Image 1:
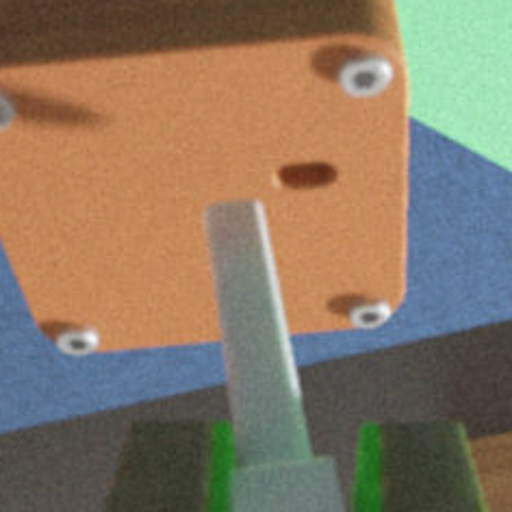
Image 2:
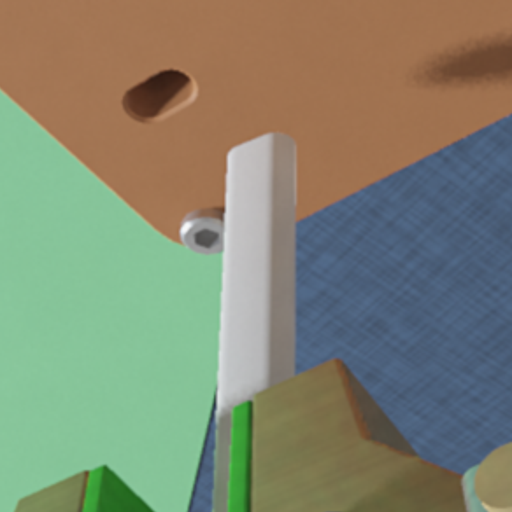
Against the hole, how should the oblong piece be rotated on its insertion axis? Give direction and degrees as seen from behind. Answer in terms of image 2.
Anticlockwise 3.5°

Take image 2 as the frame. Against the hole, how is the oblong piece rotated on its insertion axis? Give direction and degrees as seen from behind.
Clockwise 3.5°

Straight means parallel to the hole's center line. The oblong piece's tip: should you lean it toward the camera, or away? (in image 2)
away

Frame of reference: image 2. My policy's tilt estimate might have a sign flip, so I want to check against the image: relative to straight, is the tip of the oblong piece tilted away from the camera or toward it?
The tip is tilted toward the camera.

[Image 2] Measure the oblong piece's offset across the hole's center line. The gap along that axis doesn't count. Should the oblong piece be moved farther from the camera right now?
Yes

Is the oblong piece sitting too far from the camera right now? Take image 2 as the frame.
No

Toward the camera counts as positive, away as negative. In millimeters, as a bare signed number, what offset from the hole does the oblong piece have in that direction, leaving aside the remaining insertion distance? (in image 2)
1.9

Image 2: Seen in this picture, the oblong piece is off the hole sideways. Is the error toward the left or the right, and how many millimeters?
Toward the right, 10.6 mm

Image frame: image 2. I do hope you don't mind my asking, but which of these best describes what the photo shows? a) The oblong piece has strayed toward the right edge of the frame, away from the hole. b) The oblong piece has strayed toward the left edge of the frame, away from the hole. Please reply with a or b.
a
